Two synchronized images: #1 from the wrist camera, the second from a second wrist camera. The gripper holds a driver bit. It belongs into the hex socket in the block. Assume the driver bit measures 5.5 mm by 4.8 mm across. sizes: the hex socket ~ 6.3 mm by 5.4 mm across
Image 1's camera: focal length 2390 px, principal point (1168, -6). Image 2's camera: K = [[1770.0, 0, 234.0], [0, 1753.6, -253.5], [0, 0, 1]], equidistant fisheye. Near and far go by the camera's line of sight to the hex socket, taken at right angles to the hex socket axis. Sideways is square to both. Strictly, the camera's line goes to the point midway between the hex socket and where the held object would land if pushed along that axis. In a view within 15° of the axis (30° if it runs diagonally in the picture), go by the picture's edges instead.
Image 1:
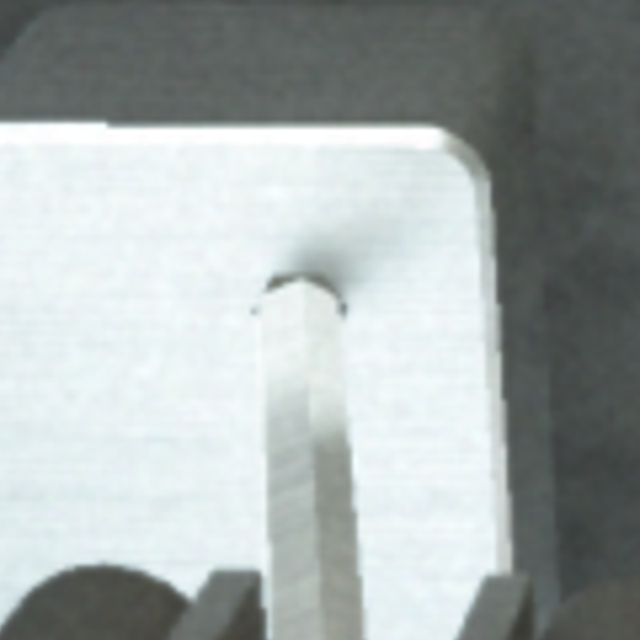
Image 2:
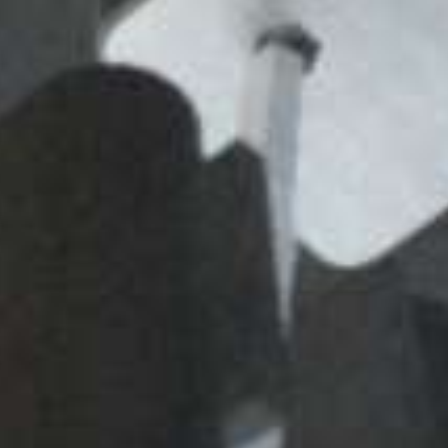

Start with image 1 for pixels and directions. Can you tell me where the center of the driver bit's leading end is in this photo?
(297, 312)

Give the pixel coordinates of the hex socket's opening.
(301, 310)

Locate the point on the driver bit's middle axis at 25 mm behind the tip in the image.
(310, 550)

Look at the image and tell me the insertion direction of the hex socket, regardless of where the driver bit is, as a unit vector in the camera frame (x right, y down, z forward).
[-0.11, -0.37, 0.92]

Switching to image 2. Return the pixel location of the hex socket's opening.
(286, 52)

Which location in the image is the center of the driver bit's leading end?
(275, 71)

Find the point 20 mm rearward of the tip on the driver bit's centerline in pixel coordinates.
(266, 159)

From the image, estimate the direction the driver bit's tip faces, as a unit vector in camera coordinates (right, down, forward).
[0.06, -0.15, 0.99]

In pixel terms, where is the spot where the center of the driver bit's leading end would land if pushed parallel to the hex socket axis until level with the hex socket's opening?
(274, 57)

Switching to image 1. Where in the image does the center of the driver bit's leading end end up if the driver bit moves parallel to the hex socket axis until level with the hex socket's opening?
(304, 295)

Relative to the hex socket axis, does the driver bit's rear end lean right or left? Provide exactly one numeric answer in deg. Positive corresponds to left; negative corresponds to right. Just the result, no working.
-14

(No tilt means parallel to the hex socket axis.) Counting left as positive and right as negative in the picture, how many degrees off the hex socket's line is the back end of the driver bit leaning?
-14°

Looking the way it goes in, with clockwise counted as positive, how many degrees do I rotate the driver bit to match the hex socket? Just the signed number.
+19

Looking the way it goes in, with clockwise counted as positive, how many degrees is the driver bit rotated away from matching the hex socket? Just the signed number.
-19

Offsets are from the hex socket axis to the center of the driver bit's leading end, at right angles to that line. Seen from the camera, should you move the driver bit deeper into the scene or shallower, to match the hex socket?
Deeper

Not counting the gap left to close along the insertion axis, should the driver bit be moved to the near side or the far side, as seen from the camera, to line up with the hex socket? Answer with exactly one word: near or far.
far

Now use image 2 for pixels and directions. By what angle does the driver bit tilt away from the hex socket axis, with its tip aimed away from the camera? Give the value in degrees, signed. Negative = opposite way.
13

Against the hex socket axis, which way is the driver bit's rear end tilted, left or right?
Left
